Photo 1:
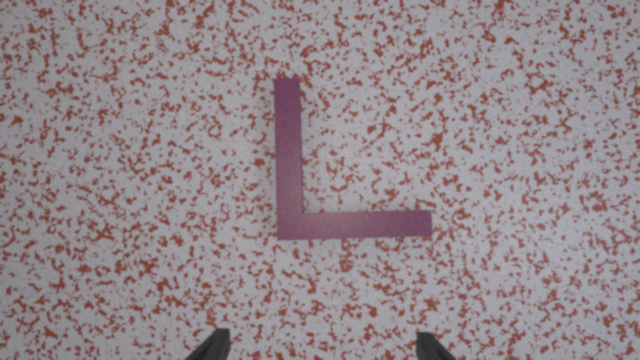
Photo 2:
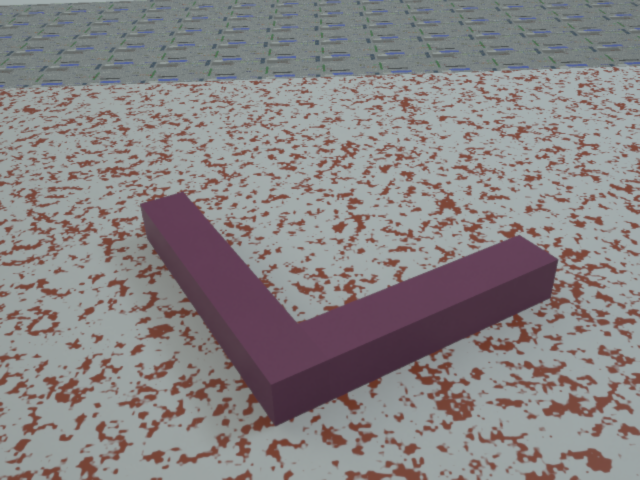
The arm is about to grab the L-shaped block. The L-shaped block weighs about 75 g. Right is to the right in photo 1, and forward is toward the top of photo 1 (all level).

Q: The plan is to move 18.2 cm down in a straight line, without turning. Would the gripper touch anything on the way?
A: Yes
